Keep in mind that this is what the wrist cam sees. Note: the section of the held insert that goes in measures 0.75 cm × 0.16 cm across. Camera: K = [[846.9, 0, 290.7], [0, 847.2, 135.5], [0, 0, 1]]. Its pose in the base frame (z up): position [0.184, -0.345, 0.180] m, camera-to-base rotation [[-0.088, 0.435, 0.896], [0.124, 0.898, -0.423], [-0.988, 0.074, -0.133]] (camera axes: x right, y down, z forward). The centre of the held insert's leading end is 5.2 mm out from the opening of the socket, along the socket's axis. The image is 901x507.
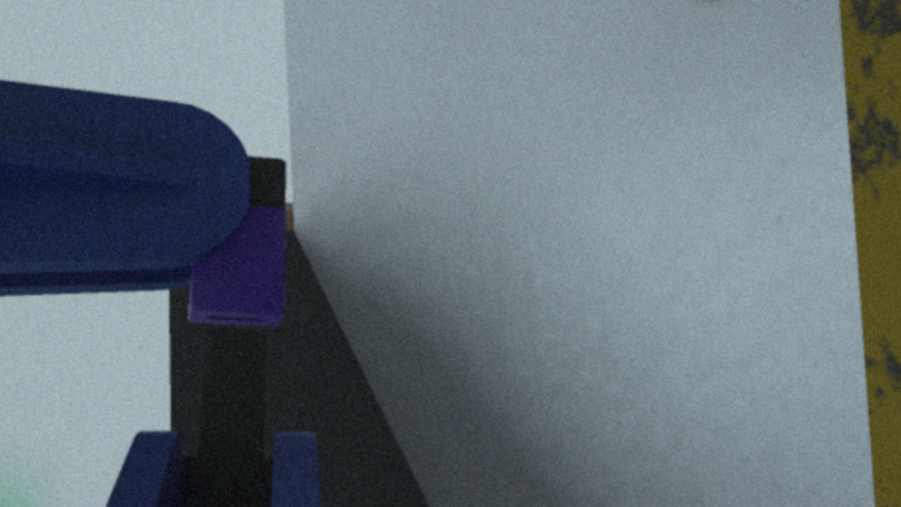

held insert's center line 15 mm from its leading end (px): (230, 462)
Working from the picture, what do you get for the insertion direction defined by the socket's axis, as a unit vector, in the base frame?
[0.00, -0.99, -0.13]
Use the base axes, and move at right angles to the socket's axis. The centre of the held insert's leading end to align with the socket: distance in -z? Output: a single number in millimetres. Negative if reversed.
0
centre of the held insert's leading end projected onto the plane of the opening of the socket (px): (236, 288)
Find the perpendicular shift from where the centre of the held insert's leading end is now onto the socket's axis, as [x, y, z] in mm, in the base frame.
[15.3, 0.0, -0.3]
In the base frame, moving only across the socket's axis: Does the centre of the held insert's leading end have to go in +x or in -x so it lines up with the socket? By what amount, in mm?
+x, 15 mm
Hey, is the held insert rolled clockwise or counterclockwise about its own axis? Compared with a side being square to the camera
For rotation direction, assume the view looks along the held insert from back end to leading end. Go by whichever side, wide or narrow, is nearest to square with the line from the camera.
clockwise
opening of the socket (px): (235, 318)
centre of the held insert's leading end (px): (235, 330)
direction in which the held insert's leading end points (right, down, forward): [0.00, -0.90, 0.43]
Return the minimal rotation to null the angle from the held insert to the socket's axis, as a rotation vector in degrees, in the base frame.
[0, 0, 0]
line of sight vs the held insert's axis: 77 degrees
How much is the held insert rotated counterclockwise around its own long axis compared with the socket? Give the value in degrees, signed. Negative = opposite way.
0
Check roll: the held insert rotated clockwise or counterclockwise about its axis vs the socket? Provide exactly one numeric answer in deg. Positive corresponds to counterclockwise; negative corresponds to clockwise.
0
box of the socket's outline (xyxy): [208, 316, 262, 321]
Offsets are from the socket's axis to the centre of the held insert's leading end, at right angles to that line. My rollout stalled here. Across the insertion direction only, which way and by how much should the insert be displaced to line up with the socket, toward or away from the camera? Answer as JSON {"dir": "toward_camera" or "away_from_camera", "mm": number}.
{"dir": "away_from_camera", "mm": 15}
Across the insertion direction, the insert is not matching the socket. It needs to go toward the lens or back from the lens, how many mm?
Back from the lens, 15 mm.
